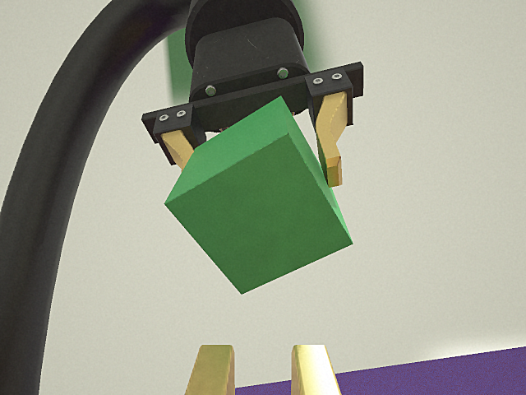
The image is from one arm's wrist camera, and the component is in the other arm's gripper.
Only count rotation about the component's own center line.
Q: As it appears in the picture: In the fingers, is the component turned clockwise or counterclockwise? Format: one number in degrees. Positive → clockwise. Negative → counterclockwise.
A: -18
